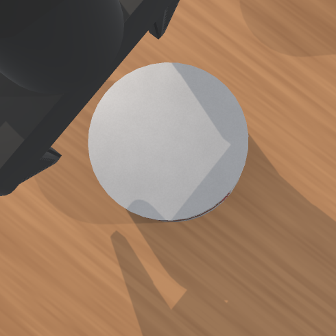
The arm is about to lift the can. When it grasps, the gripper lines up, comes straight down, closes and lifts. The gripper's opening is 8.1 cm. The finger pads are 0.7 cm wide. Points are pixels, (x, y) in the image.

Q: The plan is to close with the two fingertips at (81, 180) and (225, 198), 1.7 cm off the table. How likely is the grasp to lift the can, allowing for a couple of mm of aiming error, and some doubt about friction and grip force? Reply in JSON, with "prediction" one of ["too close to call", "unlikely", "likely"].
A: {"prediction": "too close to call"}
